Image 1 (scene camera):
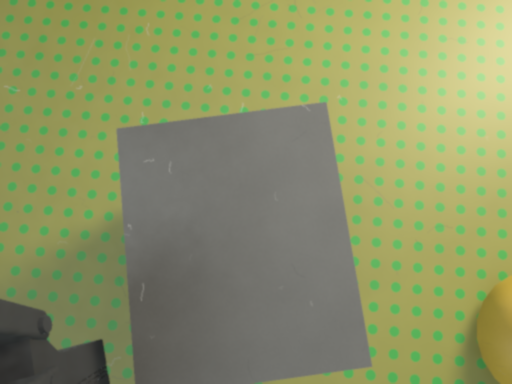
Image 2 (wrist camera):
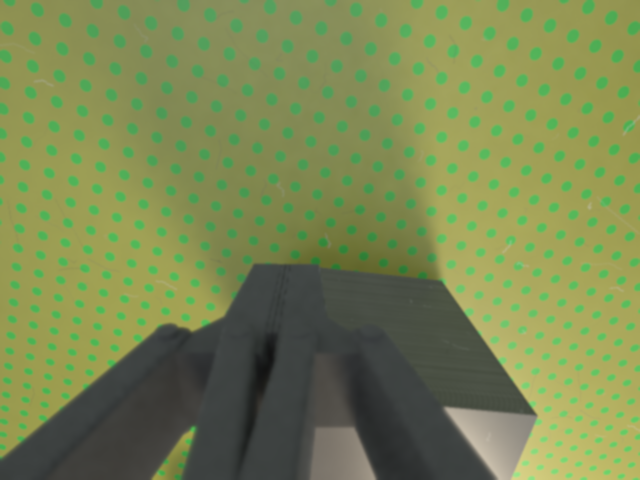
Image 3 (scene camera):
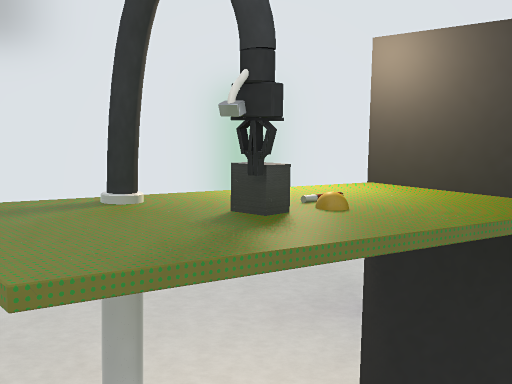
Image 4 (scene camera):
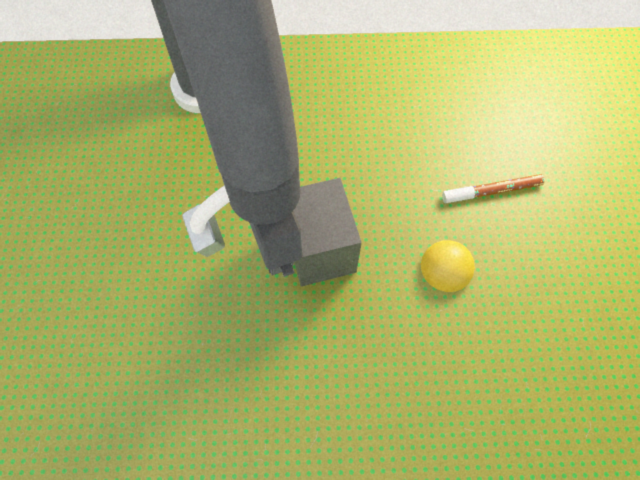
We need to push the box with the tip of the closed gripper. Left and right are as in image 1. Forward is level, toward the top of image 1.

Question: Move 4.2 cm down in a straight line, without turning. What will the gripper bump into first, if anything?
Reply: Nothing
